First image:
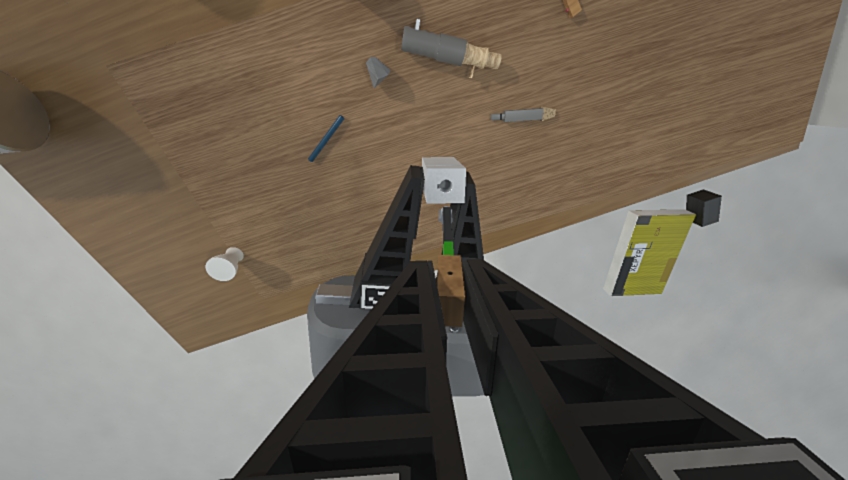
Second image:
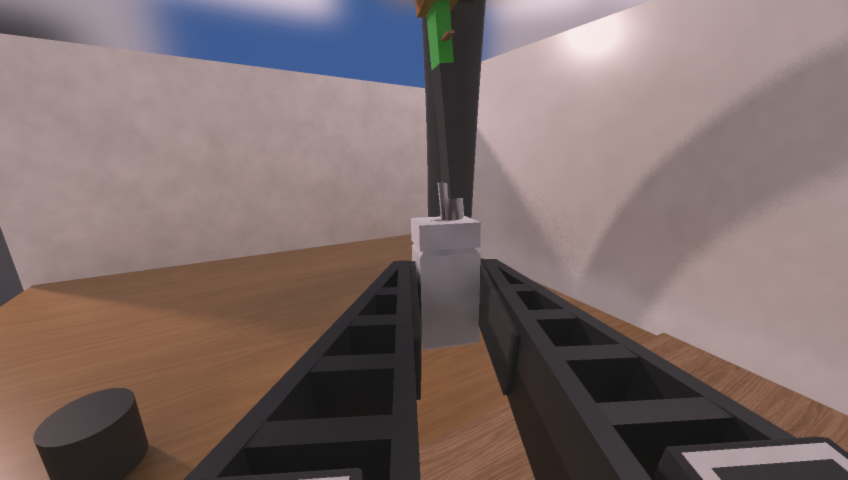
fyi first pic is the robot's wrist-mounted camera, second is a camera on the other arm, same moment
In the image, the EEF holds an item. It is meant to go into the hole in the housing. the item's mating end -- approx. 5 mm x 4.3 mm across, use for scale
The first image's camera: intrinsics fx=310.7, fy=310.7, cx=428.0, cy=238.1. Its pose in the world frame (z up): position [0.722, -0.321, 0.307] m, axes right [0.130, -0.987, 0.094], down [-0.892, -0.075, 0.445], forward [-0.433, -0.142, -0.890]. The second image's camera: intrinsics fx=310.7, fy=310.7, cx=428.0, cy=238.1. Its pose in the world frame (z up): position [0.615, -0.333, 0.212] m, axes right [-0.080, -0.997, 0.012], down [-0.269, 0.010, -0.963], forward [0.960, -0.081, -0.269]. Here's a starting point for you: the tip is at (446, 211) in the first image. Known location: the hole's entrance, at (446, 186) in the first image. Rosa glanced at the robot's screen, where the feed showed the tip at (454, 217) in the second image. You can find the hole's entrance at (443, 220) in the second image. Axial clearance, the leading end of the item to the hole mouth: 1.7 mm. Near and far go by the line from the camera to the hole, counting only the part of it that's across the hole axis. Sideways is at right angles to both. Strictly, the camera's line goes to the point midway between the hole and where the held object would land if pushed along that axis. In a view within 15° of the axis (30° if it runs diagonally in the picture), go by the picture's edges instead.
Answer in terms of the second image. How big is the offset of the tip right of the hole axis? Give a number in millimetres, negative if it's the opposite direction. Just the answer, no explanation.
2
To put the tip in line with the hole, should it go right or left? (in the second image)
Left
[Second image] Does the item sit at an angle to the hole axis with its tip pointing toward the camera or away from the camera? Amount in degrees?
Away, 8.1 deg
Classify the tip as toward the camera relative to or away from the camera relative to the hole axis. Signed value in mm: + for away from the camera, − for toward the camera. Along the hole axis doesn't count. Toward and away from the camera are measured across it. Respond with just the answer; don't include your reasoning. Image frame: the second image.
-9
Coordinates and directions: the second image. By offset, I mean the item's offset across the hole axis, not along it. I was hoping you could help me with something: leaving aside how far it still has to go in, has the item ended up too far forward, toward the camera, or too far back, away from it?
forward
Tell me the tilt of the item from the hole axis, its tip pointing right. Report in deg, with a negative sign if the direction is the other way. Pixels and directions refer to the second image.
4.3
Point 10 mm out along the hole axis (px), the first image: (449, 192)
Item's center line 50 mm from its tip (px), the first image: (449, 295)
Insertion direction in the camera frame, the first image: [-0.08, -0.38, 0.92]
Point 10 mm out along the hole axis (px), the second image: (443, 179)
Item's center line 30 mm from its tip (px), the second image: (441, 63)
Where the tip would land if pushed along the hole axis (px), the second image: (454, 225)
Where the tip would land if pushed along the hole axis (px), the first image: (445, 209)
